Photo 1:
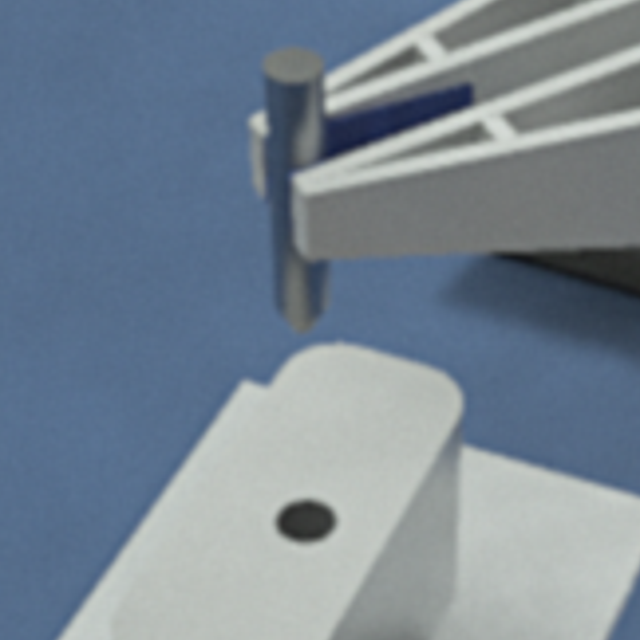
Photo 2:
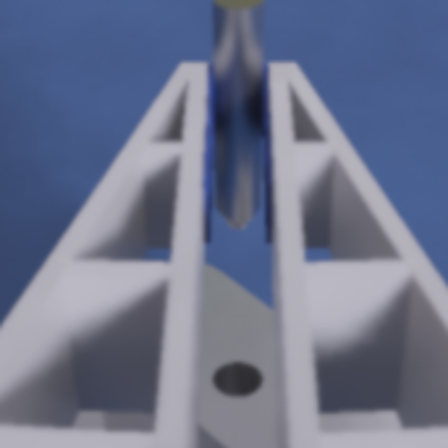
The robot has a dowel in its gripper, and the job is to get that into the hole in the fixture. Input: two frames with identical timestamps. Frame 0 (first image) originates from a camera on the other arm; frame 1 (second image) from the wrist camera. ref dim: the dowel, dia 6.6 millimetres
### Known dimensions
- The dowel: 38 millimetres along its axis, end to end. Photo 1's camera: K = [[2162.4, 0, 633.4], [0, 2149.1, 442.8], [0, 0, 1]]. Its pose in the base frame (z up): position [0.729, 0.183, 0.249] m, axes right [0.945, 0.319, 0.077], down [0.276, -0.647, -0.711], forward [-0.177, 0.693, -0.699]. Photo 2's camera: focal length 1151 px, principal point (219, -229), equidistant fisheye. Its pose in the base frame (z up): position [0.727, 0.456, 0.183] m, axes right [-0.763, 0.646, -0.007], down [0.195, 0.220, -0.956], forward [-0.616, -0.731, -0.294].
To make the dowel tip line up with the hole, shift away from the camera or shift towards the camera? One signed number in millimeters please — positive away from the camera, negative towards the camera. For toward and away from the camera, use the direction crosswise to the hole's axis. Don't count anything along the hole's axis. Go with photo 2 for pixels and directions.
1
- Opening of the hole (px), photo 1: (306, 521)
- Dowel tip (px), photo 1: (302, 326)
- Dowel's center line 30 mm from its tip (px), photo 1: (295, 122)
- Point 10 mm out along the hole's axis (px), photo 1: (303, 467)
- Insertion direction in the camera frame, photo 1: [-0.08, 0.71, 0.70]
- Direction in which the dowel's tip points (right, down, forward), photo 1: [-0.08, 0.71, 0.70]
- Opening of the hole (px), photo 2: (237, 379)
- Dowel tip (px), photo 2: (238, 224)
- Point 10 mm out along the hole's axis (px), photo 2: (237, 337)
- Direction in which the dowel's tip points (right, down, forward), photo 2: [0.01, 0.95, 0.30]
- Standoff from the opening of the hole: 34 mm
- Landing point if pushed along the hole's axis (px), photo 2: (237, 382)
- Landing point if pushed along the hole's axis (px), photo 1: (310, 520)
